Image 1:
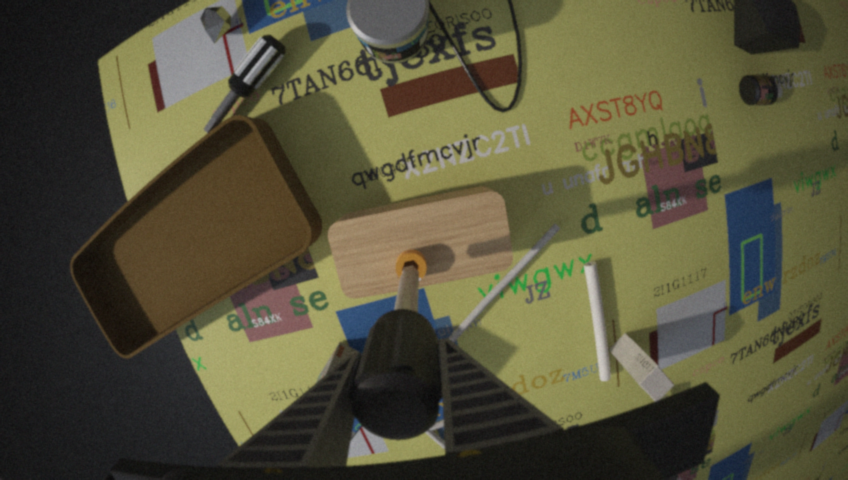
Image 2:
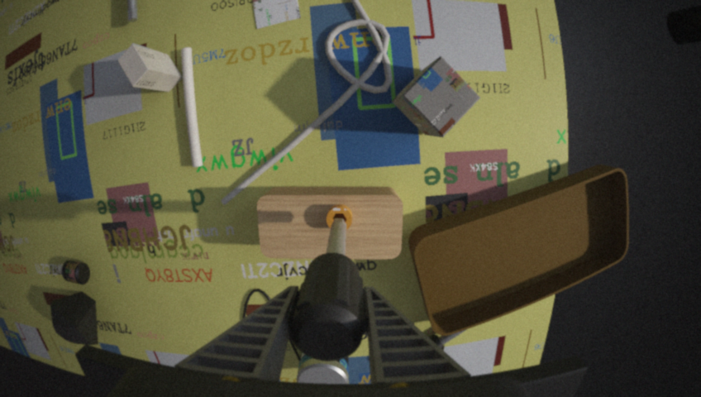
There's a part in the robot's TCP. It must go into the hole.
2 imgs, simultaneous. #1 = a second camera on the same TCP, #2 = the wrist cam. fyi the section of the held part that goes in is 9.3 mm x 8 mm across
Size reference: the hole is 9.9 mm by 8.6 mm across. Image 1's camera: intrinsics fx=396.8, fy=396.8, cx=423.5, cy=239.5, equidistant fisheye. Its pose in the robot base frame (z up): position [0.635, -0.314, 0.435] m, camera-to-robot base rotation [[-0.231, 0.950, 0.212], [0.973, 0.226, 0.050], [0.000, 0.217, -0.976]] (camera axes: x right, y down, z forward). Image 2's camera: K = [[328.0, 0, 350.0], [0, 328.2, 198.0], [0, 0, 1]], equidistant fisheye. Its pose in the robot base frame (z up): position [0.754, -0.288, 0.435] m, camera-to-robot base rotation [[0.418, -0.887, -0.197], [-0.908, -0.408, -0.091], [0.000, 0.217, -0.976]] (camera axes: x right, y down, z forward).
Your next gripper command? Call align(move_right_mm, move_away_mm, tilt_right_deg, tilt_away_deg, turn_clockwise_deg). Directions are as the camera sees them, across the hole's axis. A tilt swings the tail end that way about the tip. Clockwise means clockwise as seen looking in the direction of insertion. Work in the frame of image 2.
align(0.0, -0.1, 0, 0, 0)
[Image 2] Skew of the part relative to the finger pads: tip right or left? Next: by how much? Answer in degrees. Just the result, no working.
0°
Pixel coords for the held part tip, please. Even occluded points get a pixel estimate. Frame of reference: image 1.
(410, 273)
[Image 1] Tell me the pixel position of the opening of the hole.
(410, 268)
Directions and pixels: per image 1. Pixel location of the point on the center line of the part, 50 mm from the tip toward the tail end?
(406, 311)
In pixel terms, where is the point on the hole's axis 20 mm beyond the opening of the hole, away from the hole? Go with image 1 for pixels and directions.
(409, 279)
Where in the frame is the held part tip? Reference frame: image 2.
(338, 224)
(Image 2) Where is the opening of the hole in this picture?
(339, 219)
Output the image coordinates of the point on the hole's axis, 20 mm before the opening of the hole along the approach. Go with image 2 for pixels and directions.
(338, 229)
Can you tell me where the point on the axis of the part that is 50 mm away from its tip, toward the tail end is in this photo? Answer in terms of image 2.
(335, 254)
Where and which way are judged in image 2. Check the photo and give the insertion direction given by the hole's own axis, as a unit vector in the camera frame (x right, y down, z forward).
[0.00, -0.22, 0.98]
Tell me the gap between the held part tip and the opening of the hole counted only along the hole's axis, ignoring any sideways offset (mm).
9.6 mm
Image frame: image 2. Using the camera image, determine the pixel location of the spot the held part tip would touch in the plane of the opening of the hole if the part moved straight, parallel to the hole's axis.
(339, 219)
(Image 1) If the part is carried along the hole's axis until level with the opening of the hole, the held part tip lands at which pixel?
(410, 268)
